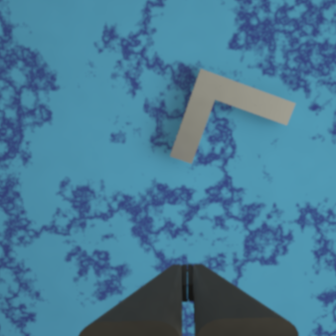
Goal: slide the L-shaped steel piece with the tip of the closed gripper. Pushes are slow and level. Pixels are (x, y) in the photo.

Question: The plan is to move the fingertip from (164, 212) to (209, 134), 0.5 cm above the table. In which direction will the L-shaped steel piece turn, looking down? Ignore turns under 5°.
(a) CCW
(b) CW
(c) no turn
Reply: c
